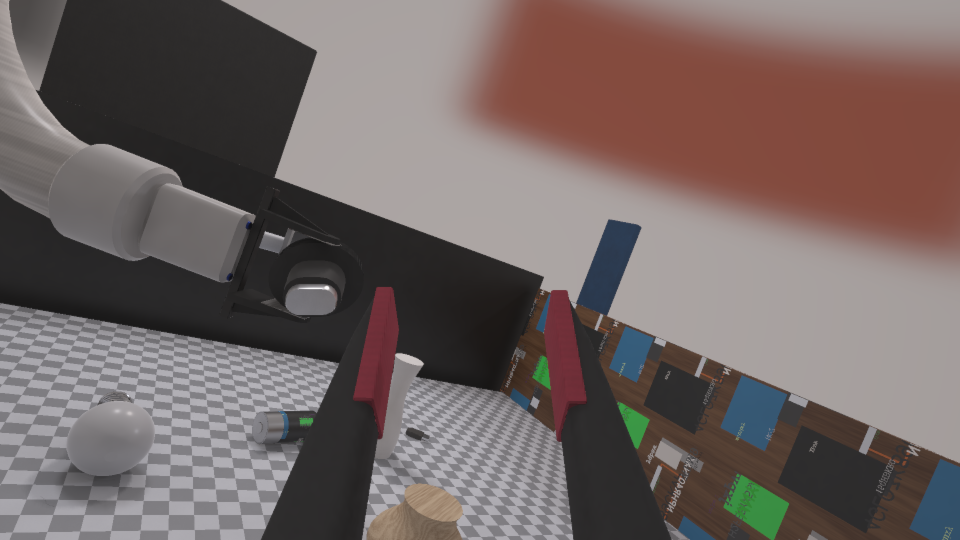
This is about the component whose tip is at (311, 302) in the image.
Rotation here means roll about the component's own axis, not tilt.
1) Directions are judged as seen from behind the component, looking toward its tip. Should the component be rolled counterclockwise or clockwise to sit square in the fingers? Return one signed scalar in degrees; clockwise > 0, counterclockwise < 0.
-20
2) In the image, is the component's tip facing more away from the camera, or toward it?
Toward
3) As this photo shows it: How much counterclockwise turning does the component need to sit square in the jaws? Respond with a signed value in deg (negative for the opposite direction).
-20
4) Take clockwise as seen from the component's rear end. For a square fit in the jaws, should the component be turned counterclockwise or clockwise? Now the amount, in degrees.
20° counterclockwise
